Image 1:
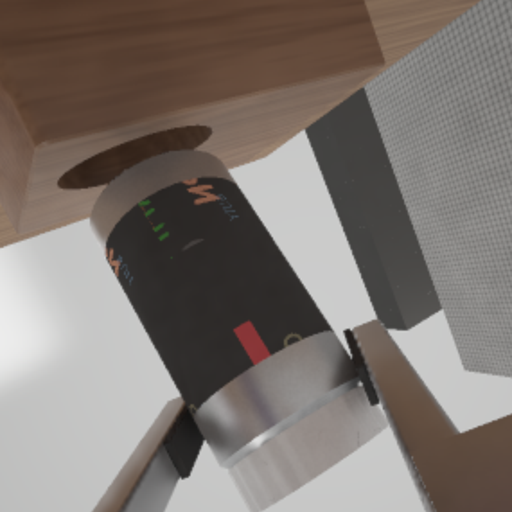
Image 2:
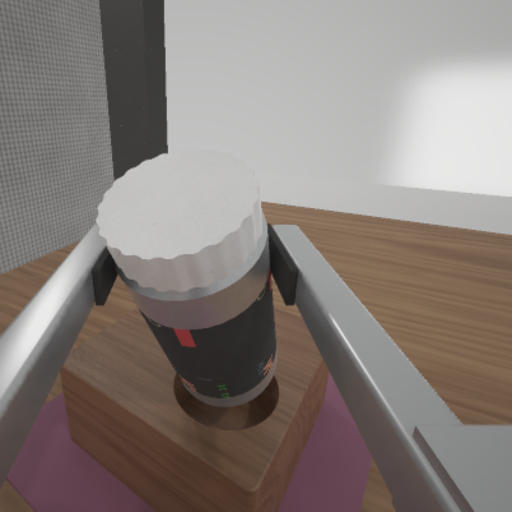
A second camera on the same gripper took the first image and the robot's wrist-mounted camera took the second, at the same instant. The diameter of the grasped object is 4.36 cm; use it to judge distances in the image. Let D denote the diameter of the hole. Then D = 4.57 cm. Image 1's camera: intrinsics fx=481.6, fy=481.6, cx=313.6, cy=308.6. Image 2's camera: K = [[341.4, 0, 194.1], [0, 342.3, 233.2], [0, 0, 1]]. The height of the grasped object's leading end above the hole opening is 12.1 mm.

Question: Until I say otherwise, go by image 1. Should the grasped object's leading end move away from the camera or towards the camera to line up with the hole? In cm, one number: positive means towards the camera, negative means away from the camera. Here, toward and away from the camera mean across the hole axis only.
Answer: 0.38
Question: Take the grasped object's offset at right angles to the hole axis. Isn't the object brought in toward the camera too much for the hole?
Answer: No
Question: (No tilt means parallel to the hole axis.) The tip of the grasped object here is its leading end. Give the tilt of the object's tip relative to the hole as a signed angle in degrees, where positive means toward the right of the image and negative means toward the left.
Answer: -5°
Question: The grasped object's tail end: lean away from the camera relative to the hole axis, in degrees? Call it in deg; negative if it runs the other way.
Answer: -27
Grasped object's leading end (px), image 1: [160, 199]
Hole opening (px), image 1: [138, 159]
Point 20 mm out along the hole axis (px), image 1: [168, 224]
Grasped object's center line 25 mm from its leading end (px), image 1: [200, 265]
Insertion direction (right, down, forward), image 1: [-0.37, -0.91, -0.20]
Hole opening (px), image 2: [225, 383]
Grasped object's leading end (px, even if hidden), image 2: [225, 355]
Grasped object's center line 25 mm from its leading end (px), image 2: [216, 326]
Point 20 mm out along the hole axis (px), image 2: [227, 346]
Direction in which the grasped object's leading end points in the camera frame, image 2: [0.20, 0.69, 0.70]
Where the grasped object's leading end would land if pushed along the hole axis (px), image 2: [225, 376]
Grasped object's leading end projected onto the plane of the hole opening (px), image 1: [142, 160]
